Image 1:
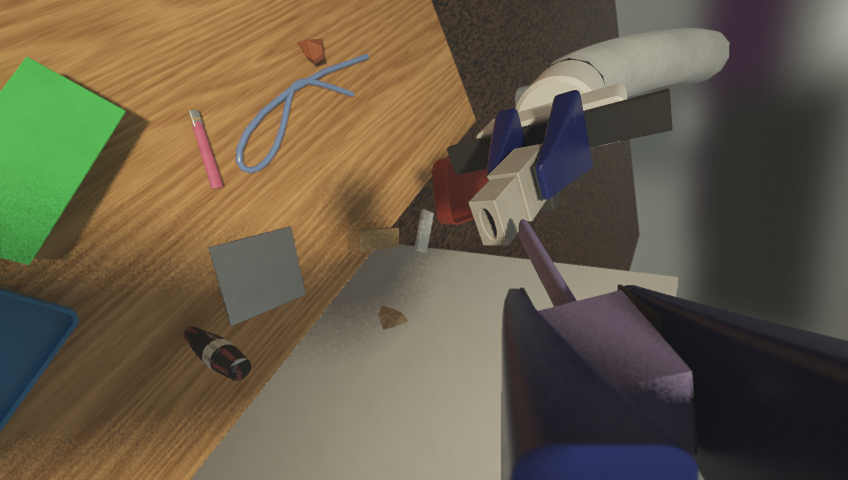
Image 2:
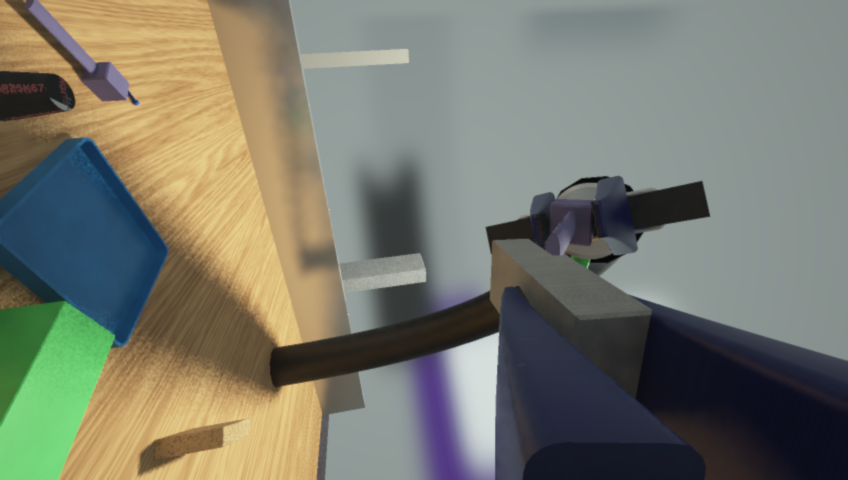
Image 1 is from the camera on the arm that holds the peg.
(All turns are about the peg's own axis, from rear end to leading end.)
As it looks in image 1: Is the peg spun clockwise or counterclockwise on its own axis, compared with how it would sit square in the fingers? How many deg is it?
16° counterclockwise

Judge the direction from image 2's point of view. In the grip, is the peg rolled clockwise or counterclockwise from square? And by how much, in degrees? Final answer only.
16° clockwise

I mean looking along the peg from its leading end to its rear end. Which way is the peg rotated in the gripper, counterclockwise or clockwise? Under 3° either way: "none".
clockwise

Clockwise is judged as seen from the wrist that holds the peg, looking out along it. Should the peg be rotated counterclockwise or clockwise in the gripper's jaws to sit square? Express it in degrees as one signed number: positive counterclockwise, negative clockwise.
-16
